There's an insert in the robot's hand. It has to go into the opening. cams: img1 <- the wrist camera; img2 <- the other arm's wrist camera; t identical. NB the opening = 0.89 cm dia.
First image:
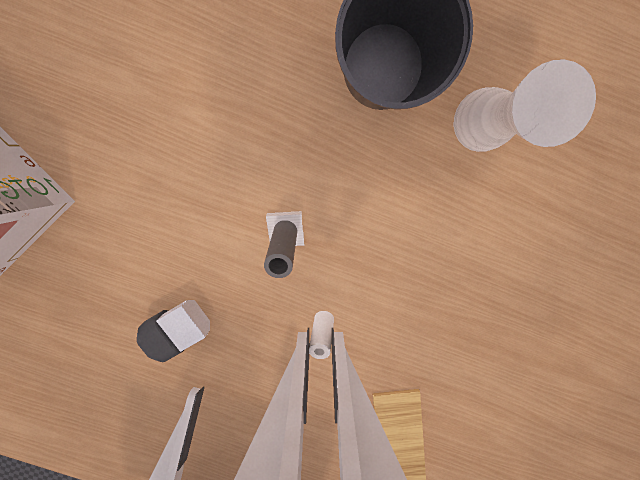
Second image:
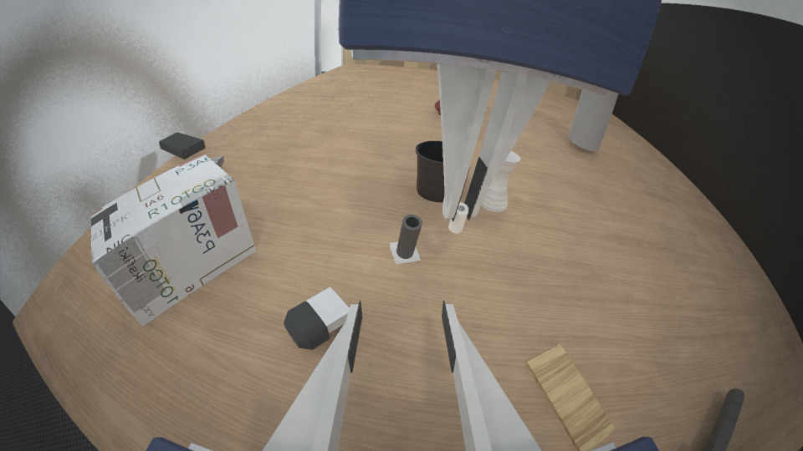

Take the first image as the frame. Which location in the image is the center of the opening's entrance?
(278, 266)
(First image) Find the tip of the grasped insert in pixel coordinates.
(324, 318)
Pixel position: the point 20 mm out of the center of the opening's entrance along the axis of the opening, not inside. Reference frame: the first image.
(272, 292)
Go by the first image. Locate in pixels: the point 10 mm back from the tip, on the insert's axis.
(321, 335)
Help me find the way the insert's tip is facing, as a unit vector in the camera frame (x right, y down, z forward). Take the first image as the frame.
[0.12, -0.49, 0.86]
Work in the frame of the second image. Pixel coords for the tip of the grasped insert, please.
(455, 227)
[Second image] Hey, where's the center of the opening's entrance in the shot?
(412, 222)
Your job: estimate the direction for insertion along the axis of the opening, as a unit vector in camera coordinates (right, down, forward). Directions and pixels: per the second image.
[-0.12, 0.60, 0.79]
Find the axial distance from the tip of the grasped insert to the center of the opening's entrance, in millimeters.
15.3
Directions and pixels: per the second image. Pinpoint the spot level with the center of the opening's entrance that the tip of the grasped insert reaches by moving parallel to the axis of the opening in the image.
(449, 241)
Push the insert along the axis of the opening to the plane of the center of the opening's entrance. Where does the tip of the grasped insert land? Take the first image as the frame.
(324, 297)
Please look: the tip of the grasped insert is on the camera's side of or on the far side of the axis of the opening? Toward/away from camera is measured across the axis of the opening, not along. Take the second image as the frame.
camera's side
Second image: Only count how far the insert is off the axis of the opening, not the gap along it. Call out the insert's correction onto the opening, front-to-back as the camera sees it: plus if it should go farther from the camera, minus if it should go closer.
+5.2 mm
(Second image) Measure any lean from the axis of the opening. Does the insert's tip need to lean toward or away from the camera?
It needs to lean toward the camera.
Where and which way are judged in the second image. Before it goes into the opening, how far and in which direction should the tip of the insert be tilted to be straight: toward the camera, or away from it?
5° toward the camera
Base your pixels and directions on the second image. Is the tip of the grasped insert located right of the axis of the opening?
yes
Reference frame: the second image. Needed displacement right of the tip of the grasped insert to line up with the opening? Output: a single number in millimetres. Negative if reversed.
-27.0
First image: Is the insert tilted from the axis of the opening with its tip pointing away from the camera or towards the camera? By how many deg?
3° towards
